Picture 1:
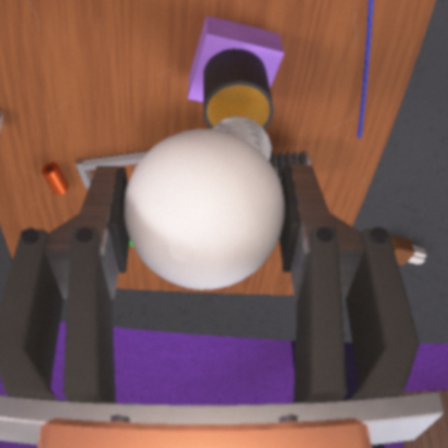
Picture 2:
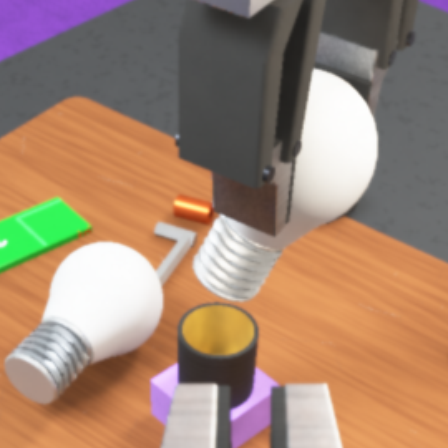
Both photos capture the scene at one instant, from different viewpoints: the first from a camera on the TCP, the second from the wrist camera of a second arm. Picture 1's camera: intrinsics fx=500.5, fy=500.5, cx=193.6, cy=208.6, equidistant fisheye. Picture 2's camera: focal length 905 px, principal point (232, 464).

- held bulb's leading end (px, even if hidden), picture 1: (239, 145)
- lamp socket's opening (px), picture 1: (238, 111)
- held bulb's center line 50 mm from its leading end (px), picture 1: (208, 200)
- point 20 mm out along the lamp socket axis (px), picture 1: (241, 140)
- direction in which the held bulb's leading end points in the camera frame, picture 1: [0.27, -0.45, 0.85]
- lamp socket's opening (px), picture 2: (218, 329)
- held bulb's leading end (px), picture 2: (224, 278)
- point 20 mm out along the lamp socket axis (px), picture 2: (220, 289)
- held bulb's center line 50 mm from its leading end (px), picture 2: (292, 164)
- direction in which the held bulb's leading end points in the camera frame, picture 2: [-0.44, 0.59, 0.67]
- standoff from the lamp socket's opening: 25 mm
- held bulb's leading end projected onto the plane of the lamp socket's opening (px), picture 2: (221, 329)
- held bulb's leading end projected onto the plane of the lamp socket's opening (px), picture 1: (236, 109)
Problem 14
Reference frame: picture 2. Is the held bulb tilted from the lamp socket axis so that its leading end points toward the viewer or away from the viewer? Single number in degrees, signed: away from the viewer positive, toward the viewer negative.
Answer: -3.8
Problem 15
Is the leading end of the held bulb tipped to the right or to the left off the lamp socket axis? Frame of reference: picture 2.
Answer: left
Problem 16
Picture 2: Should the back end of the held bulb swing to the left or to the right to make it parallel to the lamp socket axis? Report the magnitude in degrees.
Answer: left, 23.6°
